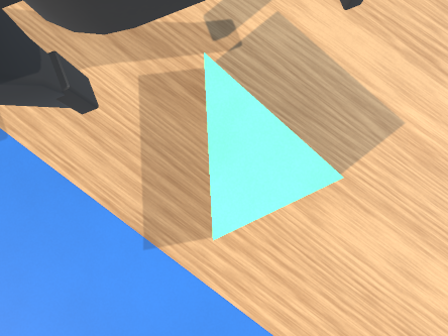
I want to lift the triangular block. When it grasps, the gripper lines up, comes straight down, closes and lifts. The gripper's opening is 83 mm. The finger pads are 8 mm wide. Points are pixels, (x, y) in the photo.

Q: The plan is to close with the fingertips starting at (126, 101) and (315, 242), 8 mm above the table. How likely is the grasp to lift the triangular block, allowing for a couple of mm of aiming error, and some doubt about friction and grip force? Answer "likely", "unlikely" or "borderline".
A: borderline
